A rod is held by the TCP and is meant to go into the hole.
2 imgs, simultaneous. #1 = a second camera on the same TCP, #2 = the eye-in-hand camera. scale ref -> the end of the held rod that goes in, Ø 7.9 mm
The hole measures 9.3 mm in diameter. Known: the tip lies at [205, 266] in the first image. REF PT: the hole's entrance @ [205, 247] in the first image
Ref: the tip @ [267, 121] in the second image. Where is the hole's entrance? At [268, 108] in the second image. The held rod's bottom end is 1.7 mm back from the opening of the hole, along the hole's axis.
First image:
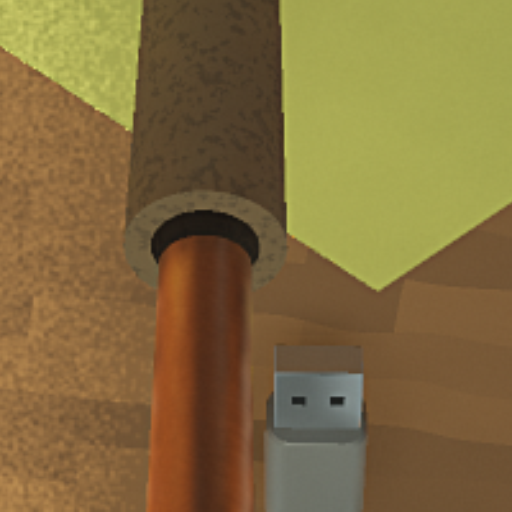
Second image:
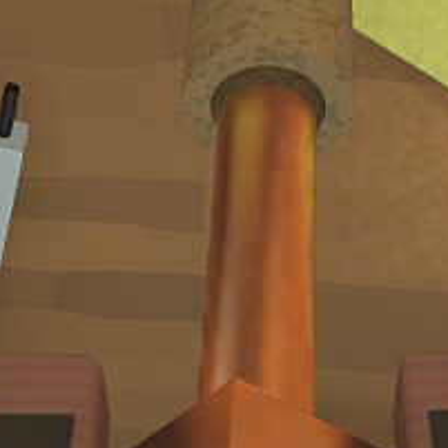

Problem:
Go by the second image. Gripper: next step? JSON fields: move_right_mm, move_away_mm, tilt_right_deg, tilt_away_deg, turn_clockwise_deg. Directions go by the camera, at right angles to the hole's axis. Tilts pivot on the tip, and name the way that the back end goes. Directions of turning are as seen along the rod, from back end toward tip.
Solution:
{"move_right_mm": 0.0, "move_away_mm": 0.2, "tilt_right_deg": 0, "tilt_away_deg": 0, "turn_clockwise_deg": 0}

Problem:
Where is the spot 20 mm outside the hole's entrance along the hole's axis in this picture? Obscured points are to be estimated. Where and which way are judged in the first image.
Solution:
[199, 478]

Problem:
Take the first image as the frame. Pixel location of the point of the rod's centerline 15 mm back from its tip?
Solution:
[201, 438]

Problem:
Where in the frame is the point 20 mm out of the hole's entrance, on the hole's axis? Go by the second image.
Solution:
[261, 304]

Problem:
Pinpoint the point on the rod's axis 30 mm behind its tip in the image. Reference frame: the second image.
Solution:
[253, 443]

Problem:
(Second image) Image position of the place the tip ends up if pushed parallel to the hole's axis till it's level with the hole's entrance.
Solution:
[267, 106]

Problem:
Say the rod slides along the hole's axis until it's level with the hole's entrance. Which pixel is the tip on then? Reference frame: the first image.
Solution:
[205, 249]
